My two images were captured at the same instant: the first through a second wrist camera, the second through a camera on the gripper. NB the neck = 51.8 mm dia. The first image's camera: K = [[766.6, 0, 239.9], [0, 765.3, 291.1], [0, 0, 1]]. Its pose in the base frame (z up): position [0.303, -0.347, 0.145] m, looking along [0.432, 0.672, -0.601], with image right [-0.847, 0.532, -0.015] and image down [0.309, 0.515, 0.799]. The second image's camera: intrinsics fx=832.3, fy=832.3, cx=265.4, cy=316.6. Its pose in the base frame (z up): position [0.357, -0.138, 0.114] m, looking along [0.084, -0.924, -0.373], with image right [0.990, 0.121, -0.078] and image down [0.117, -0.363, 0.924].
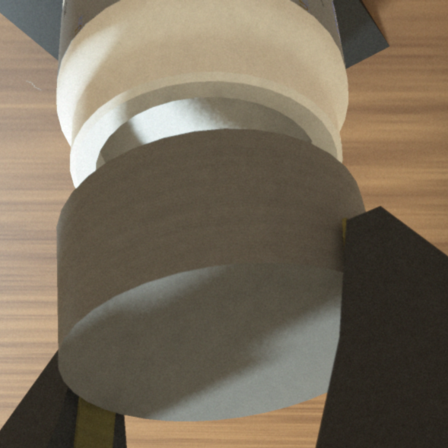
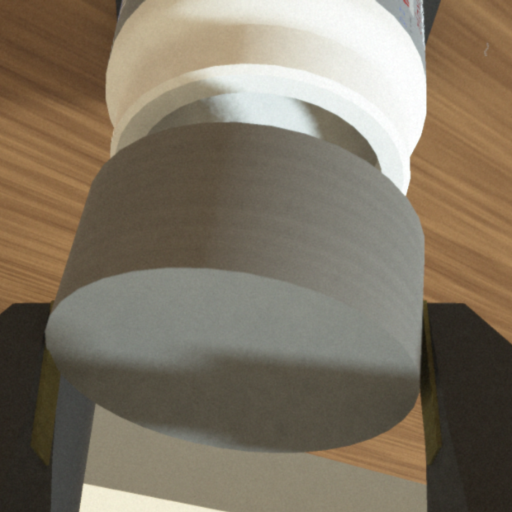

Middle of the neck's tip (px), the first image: (208, 176)
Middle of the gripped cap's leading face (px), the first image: (212, 234)
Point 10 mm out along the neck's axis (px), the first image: (210, 219)
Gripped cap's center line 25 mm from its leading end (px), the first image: (229, 355)
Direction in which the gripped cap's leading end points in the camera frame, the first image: [-0.13, -0.85, 0.51]
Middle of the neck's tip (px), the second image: (258, 182)
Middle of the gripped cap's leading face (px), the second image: (253, 243)
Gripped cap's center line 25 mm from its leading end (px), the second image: (230, 377)
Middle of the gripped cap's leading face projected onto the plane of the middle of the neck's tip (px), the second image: (259, 181)
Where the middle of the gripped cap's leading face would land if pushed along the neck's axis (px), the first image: (208, 177)

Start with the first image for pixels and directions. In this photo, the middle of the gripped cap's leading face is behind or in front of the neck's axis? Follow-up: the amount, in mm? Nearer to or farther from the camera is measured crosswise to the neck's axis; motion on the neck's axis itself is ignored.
Behind, 0.3 mm

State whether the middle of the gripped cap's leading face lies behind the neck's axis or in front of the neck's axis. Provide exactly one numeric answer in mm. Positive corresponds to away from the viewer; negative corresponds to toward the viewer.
0.3

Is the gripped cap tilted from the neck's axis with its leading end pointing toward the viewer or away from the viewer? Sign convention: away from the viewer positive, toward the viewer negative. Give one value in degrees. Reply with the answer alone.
1
